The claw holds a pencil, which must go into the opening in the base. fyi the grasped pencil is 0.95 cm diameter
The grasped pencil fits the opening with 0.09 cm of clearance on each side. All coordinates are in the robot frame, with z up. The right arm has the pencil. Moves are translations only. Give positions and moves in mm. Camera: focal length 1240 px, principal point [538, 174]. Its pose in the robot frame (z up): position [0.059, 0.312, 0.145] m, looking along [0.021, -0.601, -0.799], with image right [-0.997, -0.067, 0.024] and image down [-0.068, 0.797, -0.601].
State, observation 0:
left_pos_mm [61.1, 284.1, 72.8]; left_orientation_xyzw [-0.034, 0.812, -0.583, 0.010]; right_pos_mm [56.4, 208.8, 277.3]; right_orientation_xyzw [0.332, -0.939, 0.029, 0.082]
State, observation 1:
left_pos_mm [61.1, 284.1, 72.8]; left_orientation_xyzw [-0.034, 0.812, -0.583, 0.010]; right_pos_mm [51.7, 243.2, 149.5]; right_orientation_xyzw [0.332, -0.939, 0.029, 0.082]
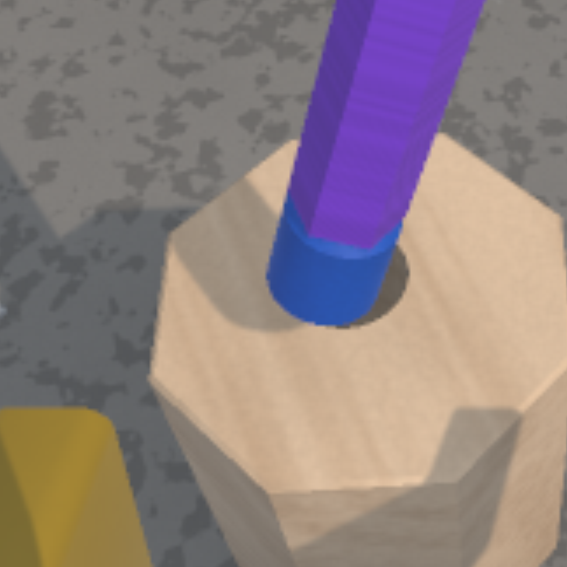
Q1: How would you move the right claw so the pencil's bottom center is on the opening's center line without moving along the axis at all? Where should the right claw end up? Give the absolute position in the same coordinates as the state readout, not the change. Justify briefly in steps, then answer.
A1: Now at [51.7, 243.2, 149.5]
Move by [-0.7, -5.6, 0.0]
x: 51.7 - 0.7 = 51.0
y: 243.2 - 5.6 = 237.6
z: 149.5 + 0.0 = 149.5
Final answer: [51.0, 237.6, 149.5]
